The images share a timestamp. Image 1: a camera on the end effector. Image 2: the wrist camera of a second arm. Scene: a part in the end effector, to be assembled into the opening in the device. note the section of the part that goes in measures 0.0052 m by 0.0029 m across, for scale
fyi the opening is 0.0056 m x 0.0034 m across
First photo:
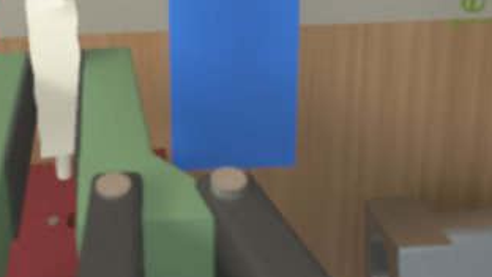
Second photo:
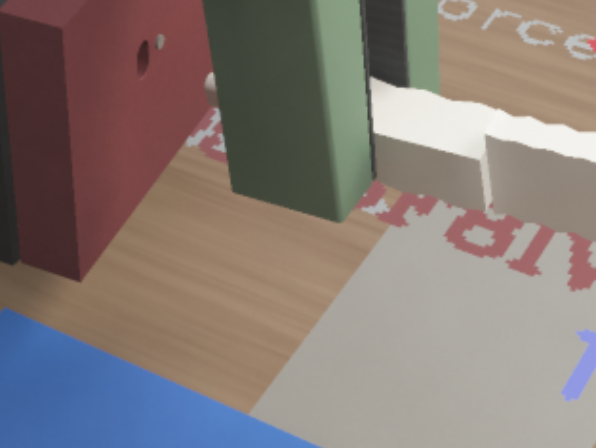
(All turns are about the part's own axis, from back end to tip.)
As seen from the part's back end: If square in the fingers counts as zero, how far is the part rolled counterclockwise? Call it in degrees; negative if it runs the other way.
8
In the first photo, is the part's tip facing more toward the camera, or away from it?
away
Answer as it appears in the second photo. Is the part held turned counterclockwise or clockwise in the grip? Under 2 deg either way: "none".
counterclockwise
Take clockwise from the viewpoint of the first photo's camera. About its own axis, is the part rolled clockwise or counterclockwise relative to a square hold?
counterclockwise
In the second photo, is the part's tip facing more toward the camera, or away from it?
away
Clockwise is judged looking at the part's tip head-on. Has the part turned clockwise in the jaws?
yes
